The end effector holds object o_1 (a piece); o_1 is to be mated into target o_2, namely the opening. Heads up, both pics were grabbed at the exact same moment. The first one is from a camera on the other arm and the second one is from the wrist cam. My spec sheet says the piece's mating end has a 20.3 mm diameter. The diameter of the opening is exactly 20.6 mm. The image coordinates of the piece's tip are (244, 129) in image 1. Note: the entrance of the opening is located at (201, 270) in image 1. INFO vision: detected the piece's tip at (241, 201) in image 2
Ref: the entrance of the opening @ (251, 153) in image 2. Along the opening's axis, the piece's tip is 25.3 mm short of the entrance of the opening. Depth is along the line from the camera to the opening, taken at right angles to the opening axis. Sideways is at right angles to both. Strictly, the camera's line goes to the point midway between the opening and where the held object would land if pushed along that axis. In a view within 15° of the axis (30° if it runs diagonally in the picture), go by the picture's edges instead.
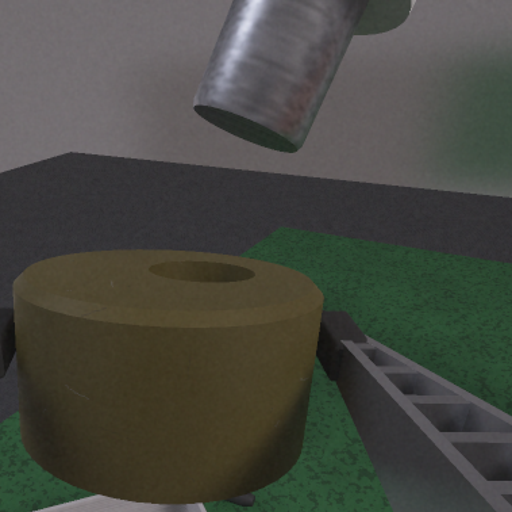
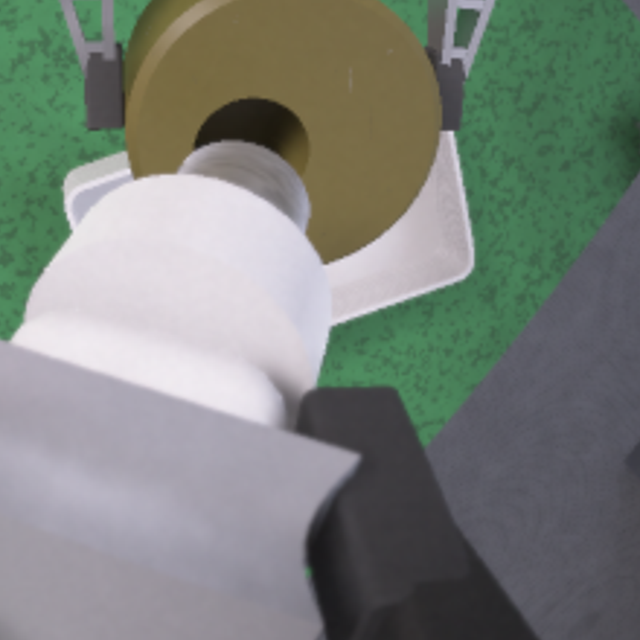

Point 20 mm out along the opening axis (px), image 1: (208, 161)
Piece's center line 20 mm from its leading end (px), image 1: (297, 7)
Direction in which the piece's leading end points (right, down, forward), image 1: [-0.38, 0.89, 0.25]
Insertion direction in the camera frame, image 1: [-0.03, 0.94, 0.33]
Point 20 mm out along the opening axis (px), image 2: (271, 205)
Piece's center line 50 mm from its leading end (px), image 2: (124, 445)
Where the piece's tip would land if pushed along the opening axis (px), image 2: (221, 135)
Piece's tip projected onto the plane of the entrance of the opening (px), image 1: (232, 275)
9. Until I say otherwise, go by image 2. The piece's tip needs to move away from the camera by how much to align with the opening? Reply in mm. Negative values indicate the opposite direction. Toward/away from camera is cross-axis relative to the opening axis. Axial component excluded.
5
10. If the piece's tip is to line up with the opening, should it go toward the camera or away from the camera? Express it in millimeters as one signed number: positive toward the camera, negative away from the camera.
-5
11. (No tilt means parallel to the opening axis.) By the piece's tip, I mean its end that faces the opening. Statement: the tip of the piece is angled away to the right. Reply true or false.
true
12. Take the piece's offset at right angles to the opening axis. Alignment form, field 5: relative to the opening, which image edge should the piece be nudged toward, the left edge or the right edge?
Right edge
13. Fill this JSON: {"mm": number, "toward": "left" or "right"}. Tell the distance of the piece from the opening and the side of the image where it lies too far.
{"mm": 4, "toward": "left"}
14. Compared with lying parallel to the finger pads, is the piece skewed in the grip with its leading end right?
Yes
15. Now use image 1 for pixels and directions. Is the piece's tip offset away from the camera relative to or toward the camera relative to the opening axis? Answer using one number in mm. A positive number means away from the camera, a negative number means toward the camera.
-3
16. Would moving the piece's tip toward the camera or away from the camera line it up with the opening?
Away
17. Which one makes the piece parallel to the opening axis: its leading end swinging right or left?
Right
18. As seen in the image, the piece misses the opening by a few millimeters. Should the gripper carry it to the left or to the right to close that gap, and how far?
To the left, 6 mm
